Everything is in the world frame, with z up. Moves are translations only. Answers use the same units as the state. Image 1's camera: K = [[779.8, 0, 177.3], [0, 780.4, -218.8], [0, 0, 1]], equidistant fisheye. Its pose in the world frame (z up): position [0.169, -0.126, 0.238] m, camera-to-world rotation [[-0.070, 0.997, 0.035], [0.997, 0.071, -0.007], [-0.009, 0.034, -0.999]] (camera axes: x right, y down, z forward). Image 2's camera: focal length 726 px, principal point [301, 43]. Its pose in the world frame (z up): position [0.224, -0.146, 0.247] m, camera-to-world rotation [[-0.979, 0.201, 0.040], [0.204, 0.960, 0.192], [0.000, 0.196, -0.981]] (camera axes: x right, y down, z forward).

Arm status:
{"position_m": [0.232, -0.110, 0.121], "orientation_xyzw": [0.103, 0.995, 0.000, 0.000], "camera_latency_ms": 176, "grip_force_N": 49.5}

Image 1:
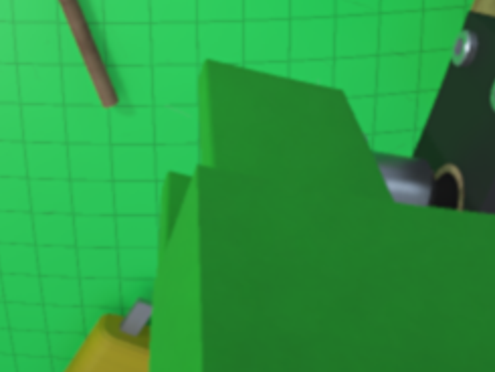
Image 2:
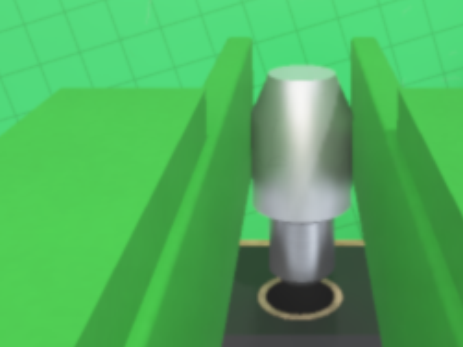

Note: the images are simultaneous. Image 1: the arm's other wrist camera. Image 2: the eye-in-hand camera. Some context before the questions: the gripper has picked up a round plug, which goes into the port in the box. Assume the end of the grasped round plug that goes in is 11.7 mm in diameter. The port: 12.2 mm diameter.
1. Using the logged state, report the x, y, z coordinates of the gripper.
[0.232, -0.110, 0.121]
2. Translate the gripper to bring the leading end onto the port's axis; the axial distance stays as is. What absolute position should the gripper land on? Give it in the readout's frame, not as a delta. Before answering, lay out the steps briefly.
Now at [0.232, -0.110, 0.121]
Move by [0.000, 0.000, 0.003]
x: 0.232 + 0.000 = 0.232
y: -0.110 + 0.000 = -0.110
z: 0.121 + 0.003 = 0.124
Answer: [0.232, -0.110, 0.124]
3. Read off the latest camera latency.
176 ms
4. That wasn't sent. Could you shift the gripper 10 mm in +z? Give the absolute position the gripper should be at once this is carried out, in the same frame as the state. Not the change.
[0.232, -0.110, 0.131]
